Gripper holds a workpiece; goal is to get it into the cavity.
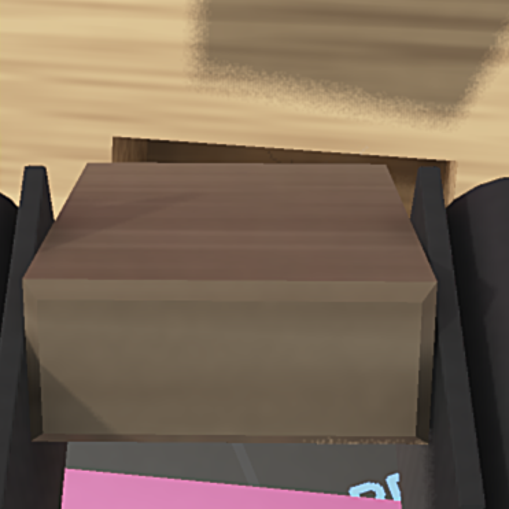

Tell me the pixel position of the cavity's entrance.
(277, 241)

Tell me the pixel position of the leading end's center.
(236, 222)

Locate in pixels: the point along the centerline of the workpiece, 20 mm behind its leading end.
(232, 305)

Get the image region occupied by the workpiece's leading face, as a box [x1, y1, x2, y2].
[100, 171, 372, 271]

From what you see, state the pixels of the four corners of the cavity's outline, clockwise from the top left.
(112, 136), (457, 161), (439, 344), (108, 315)

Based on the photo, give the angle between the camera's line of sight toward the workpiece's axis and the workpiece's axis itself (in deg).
15

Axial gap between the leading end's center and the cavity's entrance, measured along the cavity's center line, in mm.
Unclear when looking along the axis: about 4 to 16 mm. A side view would help.

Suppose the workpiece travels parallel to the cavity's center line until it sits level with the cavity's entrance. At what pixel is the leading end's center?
(248, 198)

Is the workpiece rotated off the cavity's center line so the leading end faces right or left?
left

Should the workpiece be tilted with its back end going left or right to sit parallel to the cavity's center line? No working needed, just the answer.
left

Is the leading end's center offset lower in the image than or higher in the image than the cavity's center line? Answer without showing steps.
higher

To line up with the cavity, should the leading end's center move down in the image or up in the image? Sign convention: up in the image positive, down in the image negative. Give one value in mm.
-4

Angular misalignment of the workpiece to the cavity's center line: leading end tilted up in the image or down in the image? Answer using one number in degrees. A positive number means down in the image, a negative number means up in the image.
-2

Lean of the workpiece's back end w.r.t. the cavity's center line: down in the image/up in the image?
down

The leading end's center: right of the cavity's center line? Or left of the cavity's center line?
left

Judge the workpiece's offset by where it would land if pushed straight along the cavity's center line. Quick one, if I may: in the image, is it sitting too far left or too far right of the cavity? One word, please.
left

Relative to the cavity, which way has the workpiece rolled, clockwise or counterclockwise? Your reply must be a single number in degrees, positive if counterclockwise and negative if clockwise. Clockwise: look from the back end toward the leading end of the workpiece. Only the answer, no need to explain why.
3

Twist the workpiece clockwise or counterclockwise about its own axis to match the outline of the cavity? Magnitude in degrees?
3 deg clockwise

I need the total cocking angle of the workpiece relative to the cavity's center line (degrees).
6
